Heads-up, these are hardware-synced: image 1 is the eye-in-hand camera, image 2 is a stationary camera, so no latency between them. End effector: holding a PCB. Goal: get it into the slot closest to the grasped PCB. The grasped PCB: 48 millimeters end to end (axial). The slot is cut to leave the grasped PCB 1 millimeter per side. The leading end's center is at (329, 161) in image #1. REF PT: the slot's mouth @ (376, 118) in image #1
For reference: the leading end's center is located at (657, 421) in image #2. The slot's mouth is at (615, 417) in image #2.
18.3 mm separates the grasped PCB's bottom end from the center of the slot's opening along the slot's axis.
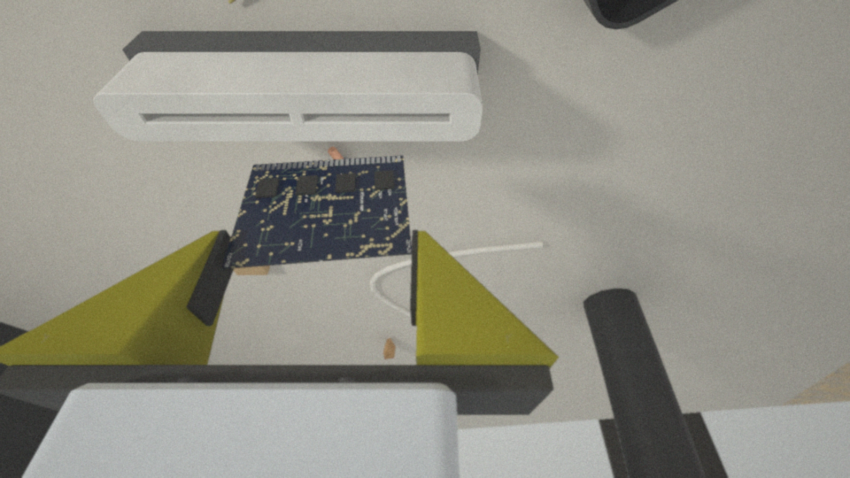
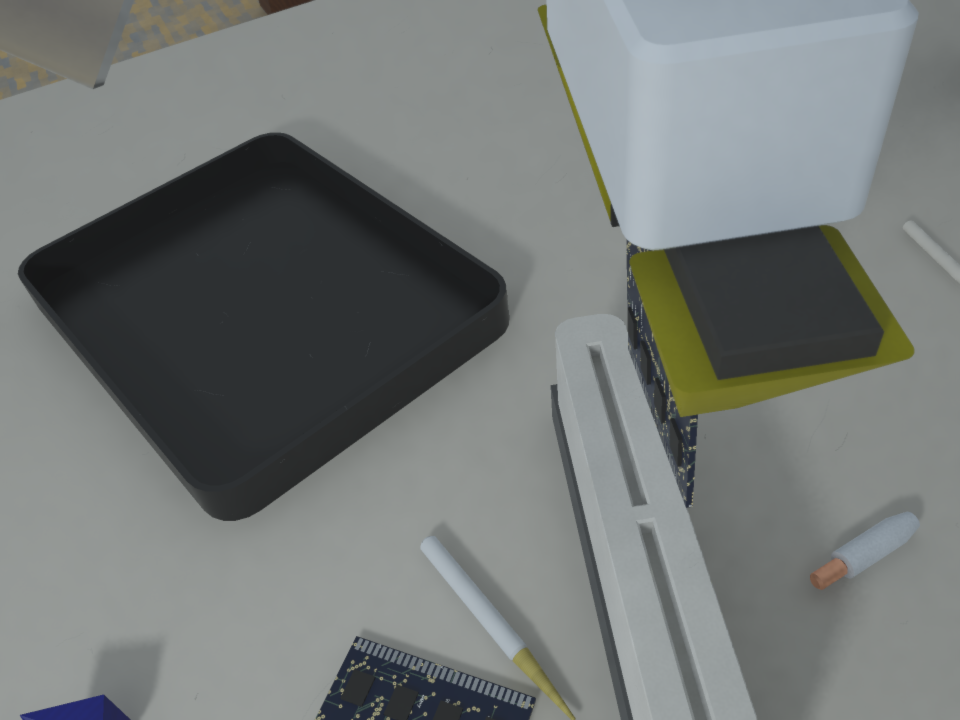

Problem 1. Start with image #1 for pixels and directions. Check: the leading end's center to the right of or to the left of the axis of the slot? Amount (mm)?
Left, 15 mm
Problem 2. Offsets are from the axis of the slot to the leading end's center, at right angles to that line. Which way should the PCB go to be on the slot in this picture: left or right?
right
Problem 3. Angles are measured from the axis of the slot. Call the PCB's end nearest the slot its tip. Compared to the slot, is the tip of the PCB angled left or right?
Left.
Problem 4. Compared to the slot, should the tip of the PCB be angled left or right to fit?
Right.
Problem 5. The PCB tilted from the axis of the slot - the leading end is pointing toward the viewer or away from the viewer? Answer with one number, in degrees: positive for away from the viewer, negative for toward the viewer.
3
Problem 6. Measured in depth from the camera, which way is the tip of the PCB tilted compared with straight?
Away from the camera
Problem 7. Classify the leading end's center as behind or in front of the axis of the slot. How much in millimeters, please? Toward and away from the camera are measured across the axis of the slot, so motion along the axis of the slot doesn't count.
Behind, 12 mm
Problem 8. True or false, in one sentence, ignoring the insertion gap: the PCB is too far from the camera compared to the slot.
True, it is too far from the camera.
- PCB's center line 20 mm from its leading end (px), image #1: (325, 197)
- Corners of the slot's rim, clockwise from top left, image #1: (302, 114), (450, 114), (449, 122), (304, 122)
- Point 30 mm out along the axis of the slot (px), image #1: (369, 168)
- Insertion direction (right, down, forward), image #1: [0.00, -0.79, 0.62]
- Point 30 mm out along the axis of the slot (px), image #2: (617, 345)
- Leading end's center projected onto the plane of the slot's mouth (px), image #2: (653, 462)
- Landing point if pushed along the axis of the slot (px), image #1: (336, 132)
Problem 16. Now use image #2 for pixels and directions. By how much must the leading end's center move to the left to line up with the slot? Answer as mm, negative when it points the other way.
11
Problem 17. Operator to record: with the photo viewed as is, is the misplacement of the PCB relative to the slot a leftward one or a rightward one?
Rightward
